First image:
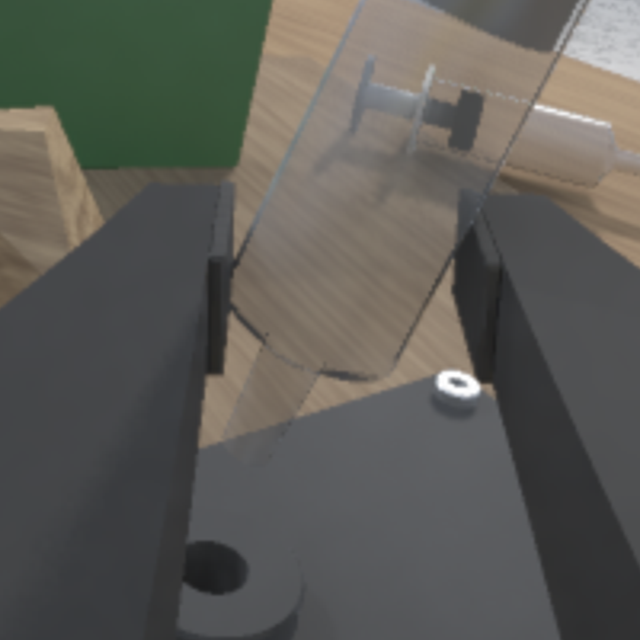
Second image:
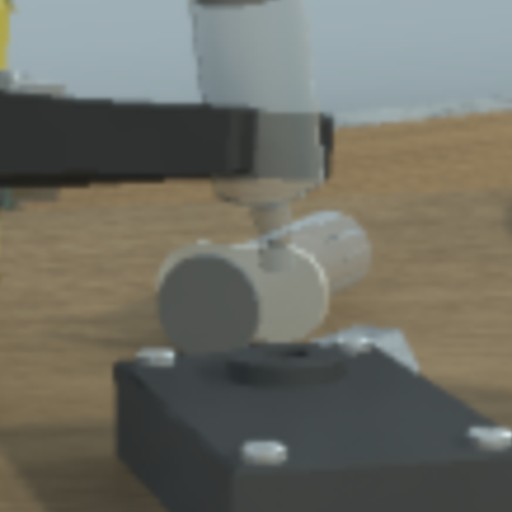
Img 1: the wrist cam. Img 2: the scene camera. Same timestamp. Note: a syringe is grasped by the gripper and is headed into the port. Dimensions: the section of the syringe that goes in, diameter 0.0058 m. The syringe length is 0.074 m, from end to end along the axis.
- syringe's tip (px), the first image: (245, 447)
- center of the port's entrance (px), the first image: (211, 566)
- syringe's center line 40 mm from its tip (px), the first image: (446, 54)
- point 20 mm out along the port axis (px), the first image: (254, 378)
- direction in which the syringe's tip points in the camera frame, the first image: [-0.42, 0.88, 0.23]
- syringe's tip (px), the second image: (277, 267)
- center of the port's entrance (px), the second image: (285, 353)
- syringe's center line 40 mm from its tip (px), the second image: (248, 18)
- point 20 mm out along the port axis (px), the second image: (284, 225)
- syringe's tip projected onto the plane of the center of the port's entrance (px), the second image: (278, 353)
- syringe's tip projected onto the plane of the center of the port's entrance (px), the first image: (216, 575)

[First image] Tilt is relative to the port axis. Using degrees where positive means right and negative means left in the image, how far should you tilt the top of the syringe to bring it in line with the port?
-13°

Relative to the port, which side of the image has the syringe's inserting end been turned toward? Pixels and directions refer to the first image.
Left

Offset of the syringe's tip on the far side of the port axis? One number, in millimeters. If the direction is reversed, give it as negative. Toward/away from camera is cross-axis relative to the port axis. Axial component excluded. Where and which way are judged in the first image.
-0.9

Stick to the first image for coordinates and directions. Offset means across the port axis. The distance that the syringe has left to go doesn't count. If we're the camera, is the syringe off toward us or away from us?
toward us

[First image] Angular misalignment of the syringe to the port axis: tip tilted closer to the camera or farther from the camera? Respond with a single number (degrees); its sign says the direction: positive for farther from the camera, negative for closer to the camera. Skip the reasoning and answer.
-1

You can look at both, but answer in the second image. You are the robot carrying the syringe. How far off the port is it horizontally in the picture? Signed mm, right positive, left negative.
-1.1 mm

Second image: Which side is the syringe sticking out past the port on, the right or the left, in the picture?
left

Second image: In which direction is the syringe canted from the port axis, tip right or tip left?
right

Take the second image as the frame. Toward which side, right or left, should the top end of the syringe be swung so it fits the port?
right
